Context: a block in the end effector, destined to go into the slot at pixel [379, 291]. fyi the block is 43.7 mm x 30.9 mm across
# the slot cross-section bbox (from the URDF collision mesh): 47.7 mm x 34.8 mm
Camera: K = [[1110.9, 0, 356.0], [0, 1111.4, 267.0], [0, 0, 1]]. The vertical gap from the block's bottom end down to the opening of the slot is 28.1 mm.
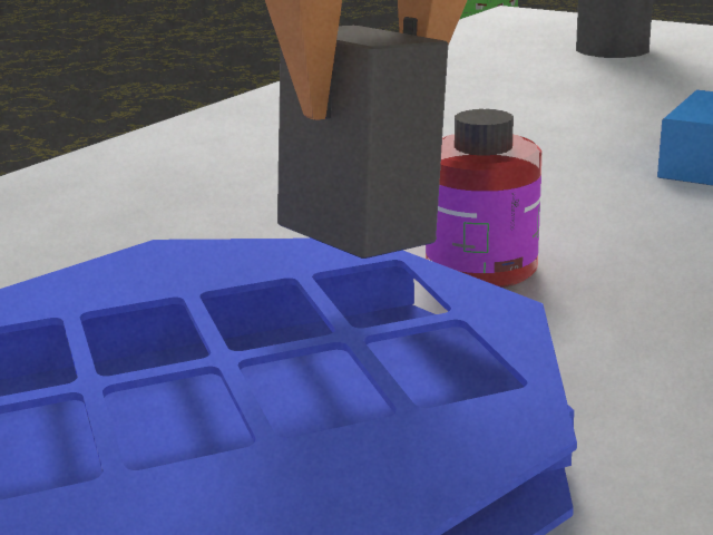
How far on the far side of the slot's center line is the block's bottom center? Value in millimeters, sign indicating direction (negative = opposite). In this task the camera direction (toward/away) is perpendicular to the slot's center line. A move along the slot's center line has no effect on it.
-16.4

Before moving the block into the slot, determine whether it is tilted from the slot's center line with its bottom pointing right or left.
Left

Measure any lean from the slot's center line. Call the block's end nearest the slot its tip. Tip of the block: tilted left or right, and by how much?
Left by 3.9°

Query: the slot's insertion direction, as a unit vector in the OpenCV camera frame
[0.03, 0.92, 0.40]

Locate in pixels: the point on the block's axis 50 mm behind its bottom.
(361, 75)

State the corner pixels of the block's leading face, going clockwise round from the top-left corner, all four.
(277, 224), (348, 211), (435, 242), (363, 259)

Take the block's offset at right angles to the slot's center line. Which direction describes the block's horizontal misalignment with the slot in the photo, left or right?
Left

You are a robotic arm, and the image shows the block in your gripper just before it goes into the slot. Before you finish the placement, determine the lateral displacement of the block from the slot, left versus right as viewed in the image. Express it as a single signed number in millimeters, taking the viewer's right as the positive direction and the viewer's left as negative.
-7.3 mm

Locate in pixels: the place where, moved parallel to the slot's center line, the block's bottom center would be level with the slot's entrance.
(357, 313)

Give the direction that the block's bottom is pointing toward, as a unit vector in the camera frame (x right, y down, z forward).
[-0.04, 0.95, 0.32]

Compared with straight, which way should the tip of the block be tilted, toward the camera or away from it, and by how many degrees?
Away from the camera, 5.0°

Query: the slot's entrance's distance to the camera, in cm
37.8 cm

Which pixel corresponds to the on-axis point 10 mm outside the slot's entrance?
(378, 264)

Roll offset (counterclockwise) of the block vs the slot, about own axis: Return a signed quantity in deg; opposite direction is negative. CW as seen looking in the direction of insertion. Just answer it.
20.4

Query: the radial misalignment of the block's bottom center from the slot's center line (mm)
18.0 mm
